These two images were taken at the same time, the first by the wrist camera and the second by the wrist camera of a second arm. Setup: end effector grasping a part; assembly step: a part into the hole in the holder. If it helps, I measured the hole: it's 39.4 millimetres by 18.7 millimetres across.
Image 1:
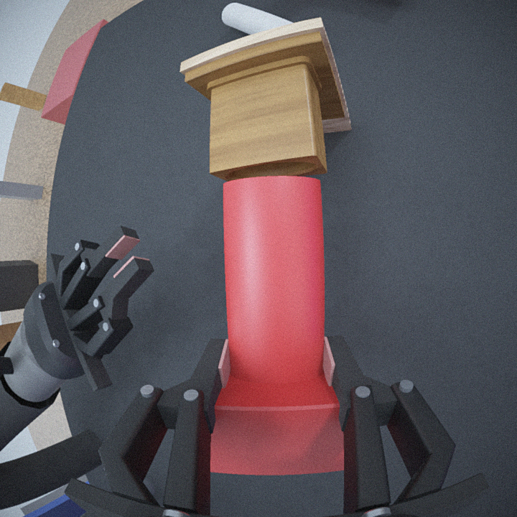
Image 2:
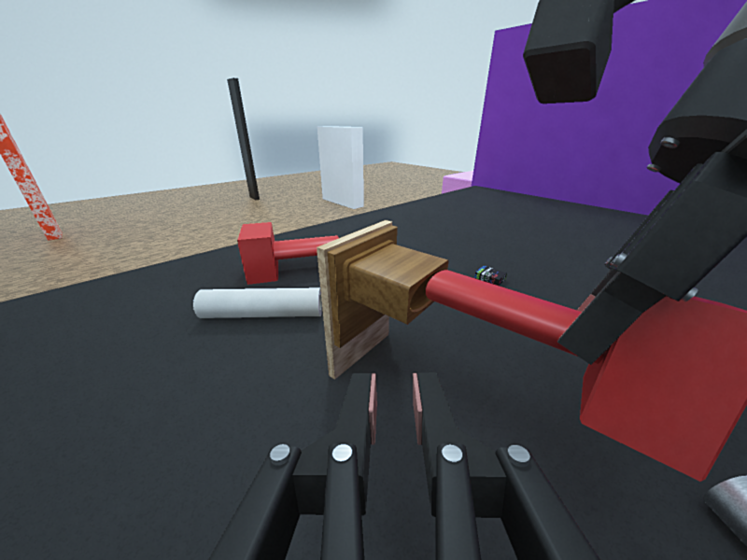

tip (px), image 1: (271, 182)
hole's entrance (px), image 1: (269, 171)
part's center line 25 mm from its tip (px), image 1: (273, 245)
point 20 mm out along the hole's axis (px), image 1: (271, 218)
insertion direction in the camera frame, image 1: [-0.03, -1.00, -0.02]
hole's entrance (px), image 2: (428, 290)
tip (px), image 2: (441, 285)
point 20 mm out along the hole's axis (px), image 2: (460, 302)
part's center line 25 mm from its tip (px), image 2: (483, 300)
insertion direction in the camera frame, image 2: [-0.78, -0.30, 0.55]
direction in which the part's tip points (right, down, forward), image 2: [-0.78, -0.30, 0.55]
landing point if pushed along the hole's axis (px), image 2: (431, 282)
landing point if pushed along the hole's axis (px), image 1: (271, 167)
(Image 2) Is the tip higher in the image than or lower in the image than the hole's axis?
higher
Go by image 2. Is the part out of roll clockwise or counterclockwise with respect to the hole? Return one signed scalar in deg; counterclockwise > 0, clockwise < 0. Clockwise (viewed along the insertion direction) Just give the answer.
-20.4
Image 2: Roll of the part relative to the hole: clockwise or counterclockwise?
clockwise
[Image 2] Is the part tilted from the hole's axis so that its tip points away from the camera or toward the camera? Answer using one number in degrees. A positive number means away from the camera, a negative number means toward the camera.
0.0
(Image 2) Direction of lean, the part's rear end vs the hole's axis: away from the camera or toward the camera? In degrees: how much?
0.0°
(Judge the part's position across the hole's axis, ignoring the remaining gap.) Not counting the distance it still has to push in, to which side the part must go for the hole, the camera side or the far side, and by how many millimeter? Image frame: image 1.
To the far side, 5.3 mm.
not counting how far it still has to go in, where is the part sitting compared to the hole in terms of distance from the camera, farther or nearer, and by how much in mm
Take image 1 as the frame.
nearer, 5.3 mm
